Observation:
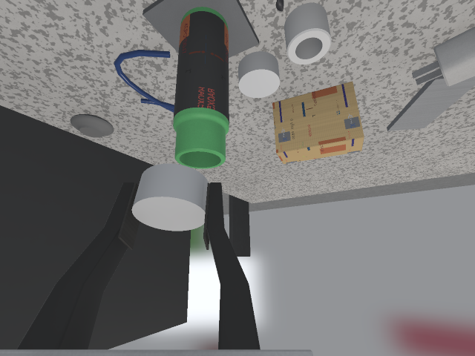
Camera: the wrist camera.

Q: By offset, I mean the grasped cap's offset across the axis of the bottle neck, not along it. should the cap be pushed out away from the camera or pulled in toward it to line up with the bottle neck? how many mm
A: pushed out away from the camera, 5.2 mm

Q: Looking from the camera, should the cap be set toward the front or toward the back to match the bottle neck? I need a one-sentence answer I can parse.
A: It should be set toward the back.

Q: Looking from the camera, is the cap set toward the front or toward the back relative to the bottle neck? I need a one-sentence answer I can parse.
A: It is set toward the front.

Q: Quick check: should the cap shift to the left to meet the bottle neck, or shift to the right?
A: It should shift to the right.

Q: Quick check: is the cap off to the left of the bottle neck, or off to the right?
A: It's off to the left.

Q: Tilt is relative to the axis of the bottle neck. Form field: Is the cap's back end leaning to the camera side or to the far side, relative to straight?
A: The back end leans 17° to the camera side.

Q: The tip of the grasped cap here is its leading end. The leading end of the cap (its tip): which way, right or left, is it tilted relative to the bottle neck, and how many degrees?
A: Right, 4°

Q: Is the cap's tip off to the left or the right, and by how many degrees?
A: The right, 4°
